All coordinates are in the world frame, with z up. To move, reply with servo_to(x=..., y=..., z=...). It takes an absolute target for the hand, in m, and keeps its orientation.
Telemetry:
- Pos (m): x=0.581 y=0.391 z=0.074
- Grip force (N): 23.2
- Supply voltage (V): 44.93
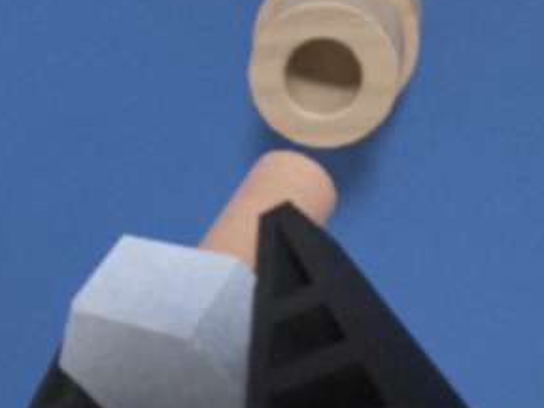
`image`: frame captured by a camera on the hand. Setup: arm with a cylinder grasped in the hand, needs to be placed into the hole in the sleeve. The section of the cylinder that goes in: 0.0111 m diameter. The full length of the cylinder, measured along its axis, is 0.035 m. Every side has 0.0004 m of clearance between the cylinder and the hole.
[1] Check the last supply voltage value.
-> 44.93 V

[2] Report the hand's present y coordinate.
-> 0.391 m
